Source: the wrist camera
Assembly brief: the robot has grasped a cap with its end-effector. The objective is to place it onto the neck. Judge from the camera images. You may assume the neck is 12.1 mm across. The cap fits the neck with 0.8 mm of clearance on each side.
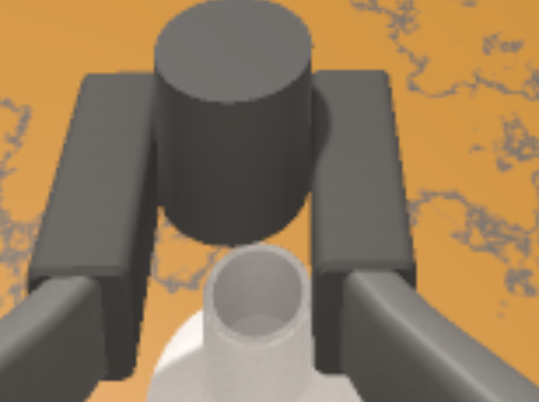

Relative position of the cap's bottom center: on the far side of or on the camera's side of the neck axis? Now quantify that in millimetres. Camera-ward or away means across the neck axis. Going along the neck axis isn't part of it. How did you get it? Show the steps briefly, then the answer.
Bottom at (234, 183), neck at (257, 291)
Gap along the axis ≈ 12.6 mm
Pushed straight on, it lands at (235, 270)
Its miss has a component of 22.1 px away from the camera
Scale that way ≈ 8.48 px/mm
Offset = 22.1 / 8.48 = 2.6 mm
Answer: far side, 2.6 mm

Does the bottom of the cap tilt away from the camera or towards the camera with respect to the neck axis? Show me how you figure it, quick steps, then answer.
If it were straight, the cap would be seen about 43° from end-on
It's seen about 45° from end-on
Its tail end leans 45 - 43 = 2° away from the camera, so its bottom points towards the camera
Answer: towards
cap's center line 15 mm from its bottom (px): (234, 66)
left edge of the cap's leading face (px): (158, 187)
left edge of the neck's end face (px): (202, 295)
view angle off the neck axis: 38°
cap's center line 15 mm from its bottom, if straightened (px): (233, 70)
